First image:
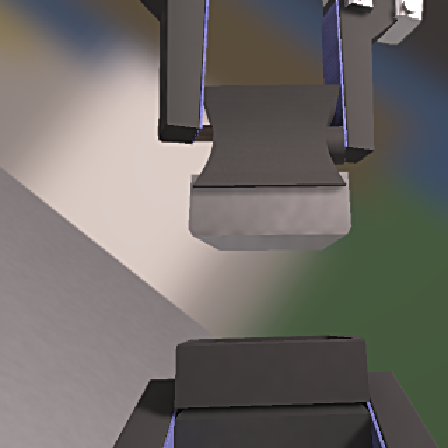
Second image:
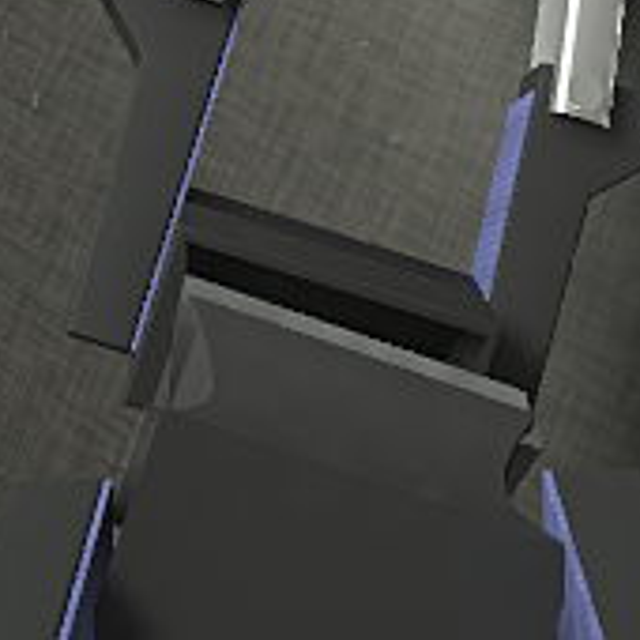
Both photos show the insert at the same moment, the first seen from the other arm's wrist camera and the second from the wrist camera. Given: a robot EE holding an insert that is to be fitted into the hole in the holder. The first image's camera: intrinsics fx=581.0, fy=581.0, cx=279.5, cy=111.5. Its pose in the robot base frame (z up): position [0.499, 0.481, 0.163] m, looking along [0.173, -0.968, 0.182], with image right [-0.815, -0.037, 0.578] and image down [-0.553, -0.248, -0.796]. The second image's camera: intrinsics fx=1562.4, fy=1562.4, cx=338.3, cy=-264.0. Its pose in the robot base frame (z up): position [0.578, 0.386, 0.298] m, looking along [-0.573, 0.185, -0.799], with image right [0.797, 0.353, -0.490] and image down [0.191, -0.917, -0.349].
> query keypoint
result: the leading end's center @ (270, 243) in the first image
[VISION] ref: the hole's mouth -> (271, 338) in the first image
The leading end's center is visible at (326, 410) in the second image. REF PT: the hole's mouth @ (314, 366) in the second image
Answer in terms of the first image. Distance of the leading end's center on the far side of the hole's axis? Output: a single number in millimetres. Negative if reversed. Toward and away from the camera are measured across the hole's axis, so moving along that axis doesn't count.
-1.7

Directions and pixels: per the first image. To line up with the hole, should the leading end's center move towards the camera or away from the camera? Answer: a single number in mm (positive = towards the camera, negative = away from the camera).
-1.7

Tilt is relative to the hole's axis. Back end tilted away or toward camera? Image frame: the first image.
away
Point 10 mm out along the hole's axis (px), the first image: (269, 287)
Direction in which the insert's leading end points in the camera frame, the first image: [0.01, 0.91, -0.42]
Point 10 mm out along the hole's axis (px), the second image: (319, 397)
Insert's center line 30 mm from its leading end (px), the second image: (328, 587)
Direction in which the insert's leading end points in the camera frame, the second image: [-0.01, 0.00, 1.00]
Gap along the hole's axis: 19.1 mm
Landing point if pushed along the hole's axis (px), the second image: (316, 349)
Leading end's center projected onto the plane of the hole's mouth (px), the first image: (272, 339)
